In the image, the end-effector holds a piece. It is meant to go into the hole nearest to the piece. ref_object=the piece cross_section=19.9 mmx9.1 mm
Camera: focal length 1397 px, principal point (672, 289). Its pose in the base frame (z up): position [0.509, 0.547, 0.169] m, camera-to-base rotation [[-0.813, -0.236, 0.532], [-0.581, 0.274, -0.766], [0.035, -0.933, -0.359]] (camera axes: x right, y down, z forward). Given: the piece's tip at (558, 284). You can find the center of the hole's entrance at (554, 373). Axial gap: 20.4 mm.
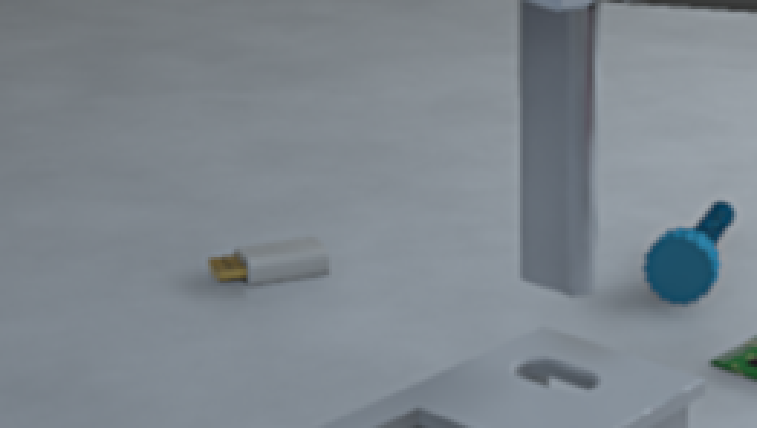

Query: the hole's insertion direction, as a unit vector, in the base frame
[0.00, 0.00, -1.00]
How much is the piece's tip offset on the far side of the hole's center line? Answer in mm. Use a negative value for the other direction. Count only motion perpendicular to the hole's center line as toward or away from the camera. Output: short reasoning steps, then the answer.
Tip at (558, 284), hole at (554, 373)
Gap along the axis ≈ 20.4 mm
Pushed straight in, it lands at (557, 366)
Its miss has a component of 7.8 px further from the camera
Scale that way ≈ 1.78 px/mm
Offset = 7.8 / 1.78 = 4.4 mm
Answer: 4.4
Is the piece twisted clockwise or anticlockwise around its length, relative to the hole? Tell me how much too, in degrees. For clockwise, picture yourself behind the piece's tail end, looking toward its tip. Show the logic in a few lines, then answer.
Across its tip, its midline runs from (528, 275) to (588, 294)
Matched to the hole, that would run from (528, 275) to (588, 294)
So it's rolled about 0°
Answer: 0°
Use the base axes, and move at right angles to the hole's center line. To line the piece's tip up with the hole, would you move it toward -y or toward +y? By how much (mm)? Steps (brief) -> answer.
Move to the right ≈ -0.7 mm, along [-0.77, -0.64, 0.00]
Move further from the camera ≈ -4.4 mm, along [0.64, -0.77, 0.00]
y: -0.7 × -0.64 + -4.4 × -0.77 = 3.8 mm
Answer: 3.8 mm +y
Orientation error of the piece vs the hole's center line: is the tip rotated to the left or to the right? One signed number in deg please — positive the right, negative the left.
0
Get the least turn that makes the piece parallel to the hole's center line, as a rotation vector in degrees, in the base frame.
[0, 0, 0]
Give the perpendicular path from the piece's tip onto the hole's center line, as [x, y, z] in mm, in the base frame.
[-2.3, 3.8, 0.0]
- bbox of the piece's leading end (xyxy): [524, 273, 592, 296]
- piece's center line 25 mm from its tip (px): (558, 179)
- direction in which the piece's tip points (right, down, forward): [-0.04, 0.93, 0.36]
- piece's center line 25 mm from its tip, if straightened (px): (558, 179)
